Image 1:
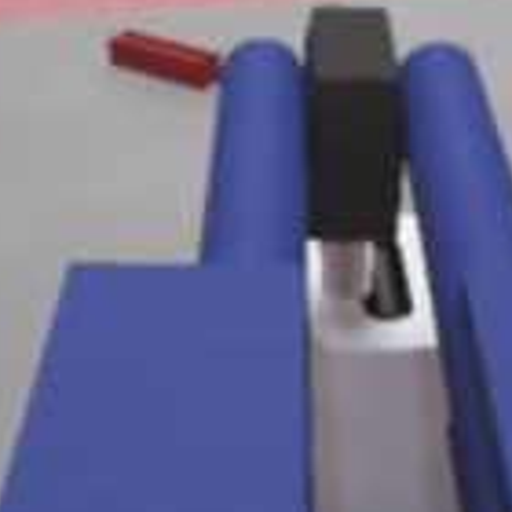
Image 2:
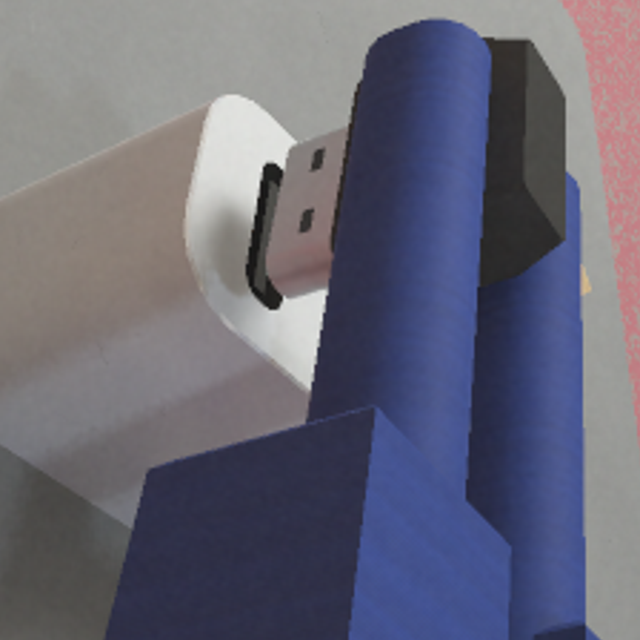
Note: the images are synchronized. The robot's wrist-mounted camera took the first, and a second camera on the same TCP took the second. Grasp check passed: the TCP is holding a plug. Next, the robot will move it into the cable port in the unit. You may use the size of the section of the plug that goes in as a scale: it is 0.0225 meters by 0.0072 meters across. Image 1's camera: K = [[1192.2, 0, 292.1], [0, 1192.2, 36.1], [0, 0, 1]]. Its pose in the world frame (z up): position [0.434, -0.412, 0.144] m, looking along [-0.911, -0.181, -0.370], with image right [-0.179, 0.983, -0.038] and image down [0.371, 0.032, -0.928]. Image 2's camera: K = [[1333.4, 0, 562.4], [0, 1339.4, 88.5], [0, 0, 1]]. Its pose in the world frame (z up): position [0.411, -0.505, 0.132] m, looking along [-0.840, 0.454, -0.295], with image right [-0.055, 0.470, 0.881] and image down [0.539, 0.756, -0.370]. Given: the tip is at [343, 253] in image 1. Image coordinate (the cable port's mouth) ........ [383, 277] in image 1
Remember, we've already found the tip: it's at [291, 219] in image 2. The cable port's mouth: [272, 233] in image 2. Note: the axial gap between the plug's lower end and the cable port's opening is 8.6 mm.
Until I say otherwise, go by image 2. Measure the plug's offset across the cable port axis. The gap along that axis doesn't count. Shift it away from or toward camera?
Away
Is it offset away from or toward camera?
Toward
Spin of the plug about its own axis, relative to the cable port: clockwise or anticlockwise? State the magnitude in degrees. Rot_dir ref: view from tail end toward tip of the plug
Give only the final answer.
clockwise, 1°
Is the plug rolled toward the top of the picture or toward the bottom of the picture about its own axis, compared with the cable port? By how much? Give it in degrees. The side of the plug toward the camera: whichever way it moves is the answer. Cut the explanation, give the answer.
up, 1°
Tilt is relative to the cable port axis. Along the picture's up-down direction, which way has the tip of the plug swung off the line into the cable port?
Upward
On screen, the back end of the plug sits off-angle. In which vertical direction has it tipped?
Down
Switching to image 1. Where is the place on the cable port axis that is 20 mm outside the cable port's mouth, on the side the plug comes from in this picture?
[382, 162]
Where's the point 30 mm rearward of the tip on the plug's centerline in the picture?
[352, 69]
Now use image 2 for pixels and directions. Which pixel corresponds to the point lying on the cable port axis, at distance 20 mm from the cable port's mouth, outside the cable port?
[401, 179]
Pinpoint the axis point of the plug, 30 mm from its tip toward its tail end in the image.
[512, 147]
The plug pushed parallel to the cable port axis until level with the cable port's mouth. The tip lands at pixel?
[234, 243]
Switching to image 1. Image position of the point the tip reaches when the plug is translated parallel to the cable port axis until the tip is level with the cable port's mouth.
[344, 303]
